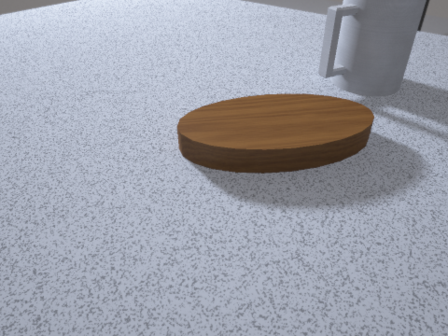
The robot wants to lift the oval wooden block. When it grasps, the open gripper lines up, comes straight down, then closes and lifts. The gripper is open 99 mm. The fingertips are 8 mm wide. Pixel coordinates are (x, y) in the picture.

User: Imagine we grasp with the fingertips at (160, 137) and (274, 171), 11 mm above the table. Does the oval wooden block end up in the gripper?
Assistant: No.
